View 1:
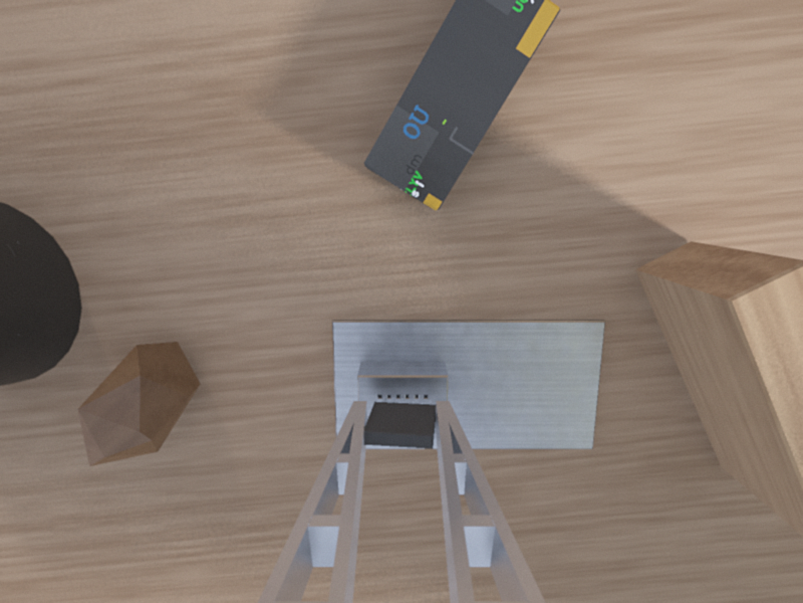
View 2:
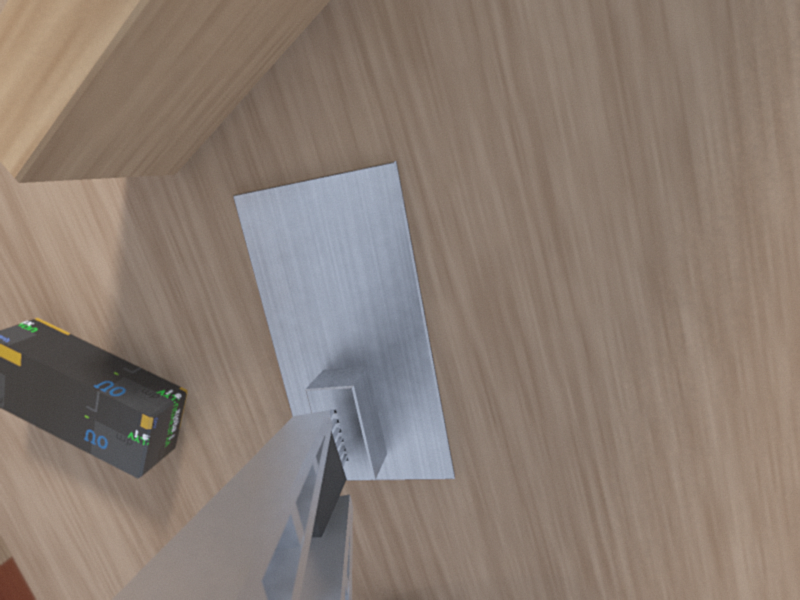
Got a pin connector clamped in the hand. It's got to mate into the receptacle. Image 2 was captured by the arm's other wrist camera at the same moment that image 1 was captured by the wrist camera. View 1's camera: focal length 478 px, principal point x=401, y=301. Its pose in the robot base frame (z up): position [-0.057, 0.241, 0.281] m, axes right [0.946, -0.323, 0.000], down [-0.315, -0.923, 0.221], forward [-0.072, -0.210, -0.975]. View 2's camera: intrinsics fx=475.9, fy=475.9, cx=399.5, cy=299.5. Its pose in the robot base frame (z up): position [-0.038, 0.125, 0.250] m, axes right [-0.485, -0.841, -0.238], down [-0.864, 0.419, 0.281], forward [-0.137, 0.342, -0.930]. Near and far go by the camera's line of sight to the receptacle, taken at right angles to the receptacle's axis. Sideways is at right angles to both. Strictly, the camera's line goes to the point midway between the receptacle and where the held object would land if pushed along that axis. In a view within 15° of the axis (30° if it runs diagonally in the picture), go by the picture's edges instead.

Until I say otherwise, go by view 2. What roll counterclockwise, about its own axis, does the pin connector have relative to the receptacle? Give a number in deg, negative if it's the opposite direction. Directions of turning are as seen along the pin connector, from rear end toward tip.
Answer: 0
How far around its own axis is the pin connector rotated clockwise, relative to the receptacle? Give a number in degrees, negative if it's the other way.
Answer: 0
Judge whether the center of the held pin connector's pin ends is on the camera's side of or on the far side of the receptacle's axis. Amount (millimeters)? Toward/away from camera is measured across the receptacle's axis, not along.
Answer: Camera's side, 1 mm
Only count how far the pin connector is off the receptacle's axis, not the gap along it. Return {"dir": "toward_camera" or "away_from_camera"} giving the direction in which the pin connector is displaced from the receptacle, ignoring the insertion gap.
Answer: {"dir": "toward_camera"}
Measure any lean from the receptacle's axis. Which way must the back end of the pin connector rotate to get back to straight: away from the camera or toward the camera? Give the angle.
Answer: Toward the camera, 5°
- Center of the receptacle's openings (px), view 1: x=402, y=396
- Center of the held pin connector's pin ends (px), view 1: x=407, y=399
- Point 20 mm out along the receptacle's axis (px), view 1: x=403, y=432
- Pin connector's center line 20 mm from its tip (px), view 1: x=399, y=435
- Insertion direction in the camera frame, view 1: [0.00, -0.22, 0.98]
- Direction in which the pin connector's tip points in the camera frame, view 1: [0.11, -0.22, 0.97]
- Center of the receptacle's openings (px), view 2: x=340, y=436
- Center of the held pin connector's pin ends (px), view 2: x=339, y=433
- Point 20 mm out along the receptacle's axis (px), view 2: x=304, y=491
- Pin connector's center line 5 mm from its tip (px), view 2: x=332, y=447
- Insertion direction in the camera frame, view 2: [0.24, -0.28, 0.93]
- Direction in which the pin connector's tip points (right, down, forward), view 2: [0.21, -0.38, 0.90]
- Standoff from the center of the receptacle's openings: 1 mm
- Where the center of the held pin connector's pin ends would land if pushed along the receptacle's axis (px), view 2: x=340, y=431
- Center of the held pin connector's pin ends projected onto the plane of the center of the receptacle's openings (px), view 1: x=407, y=398
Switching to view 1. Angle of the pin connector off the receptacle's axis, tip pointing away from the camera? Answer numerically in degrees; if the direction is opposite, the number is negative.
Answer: 0
